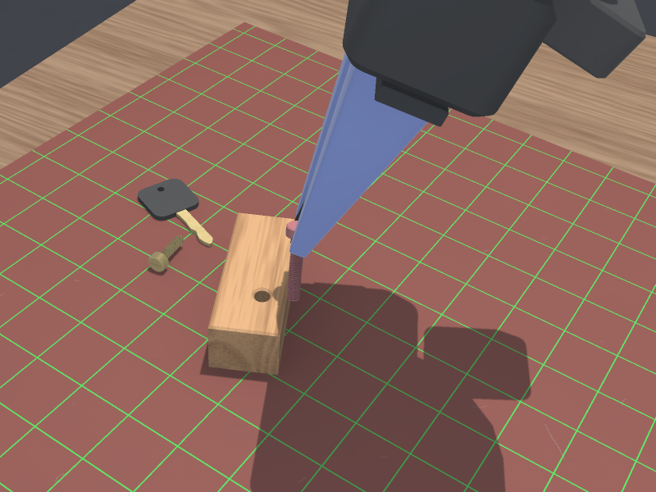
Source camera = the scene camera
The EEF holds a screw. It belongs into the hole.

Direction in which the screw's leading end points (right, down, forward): [-0.09, 0.90, 0.42]
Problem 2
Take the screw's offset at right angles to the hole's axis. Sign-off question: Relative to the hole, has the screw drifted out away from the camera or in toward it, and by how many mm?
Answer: In toward the camera, 3.2 mm
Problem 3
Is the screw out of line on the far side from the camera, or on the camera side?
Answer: On the camera side, 3.2 mm.
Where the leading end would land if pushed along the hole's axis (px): (292, 301)
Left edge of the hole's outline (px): (254, 294)
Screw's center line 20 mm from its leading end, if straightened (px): (295, 266)
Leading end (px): (293, 298)
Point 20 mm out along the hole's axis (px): (263, 262)
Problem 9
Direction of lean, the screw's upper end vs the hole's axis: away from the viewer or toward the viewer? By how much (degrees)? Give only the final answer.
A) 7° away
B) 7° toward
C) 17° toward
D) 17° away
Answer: D
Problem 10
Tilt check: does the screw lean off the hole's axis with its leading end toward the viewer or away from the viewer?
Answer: Toward
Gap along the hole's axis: 1.8 mm
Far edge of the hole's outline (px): (262, 289)
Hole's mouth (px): (262, 294)
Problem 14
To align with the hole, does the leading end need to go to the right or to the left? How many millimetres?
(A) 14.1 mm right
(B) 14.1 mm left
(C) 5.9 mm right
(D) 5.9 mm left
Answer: B
